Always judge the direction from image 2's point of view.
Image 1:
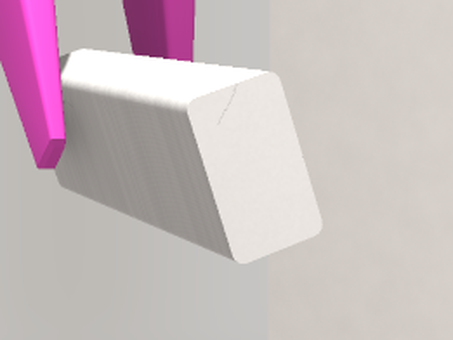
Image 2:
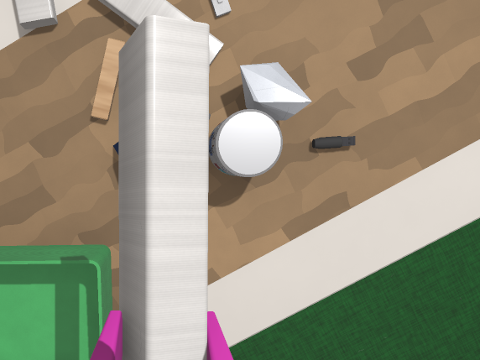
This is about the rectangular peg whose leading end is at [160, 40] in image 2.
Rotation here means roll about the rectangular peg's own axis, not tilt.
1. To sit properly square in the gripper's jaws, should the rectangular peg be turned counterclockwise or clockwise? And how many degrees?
20 deg counterclockwise

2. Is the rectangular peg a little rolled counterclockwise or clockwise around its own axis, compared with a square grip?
clockwise

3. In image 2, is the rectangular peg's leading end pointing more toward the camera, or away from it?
away
